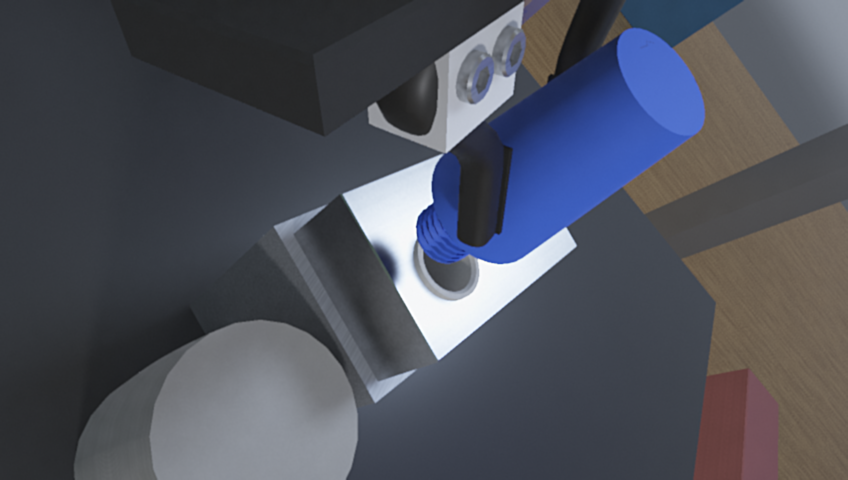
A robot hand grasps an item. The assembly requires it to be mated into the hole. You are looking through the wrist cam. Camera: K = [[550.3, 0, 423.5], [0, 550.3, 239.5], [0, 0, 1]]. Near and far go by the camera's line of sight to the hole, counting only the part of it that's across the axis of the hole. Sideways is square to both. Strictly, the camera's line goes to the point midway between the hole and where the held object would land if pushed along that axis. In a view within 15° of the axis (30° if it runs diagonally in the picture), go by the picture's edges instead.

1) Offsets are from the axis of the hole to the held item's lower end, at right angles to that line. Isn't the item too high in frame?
Yes
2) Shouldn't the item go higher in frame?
No
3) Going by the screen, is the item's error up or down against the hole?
The error is up on the screen.
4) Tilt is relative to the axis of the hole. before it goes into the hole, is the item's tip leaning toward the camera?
no
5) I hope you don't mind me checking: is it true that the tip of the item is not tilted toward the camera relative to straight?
Yes
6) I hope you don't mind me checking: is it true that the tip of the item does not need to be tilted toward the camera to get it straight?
No
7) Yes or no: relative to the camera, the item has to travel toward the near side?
No
